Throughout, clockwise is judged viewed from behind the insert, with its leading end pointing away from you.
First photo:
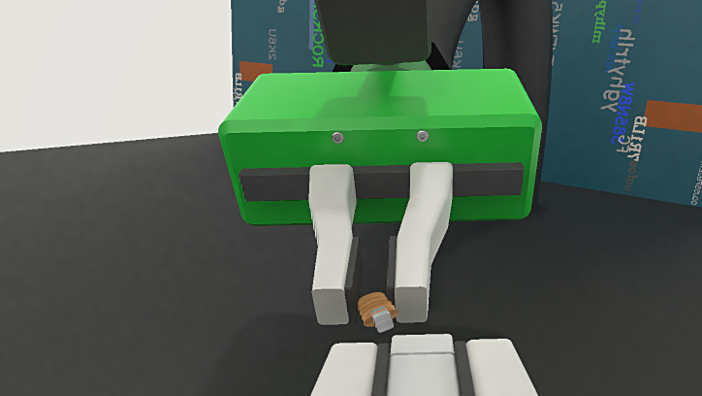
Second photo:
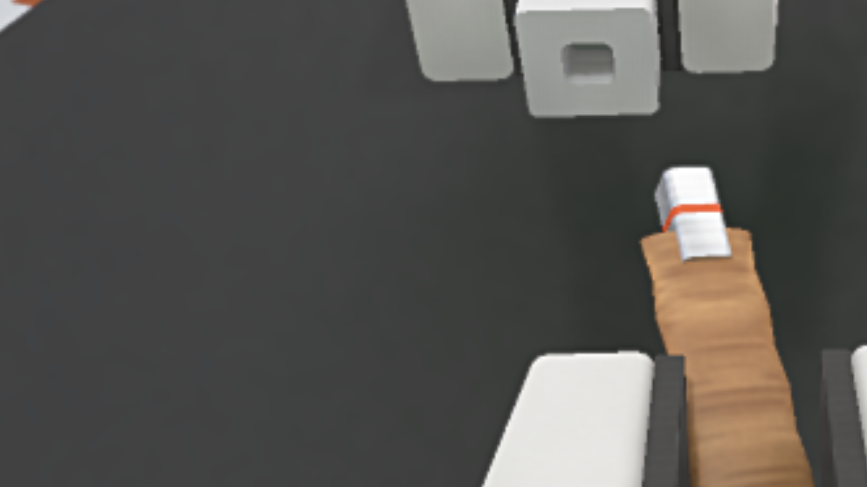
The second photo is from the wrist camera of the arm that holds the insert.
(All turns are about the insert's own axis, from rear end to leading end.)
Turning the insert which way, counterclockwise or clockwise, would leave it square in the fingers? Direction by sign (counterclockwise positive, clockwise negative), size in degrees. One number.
17.1
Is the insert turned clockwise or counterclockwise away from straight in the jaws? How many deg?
17.1 degrees clockwise
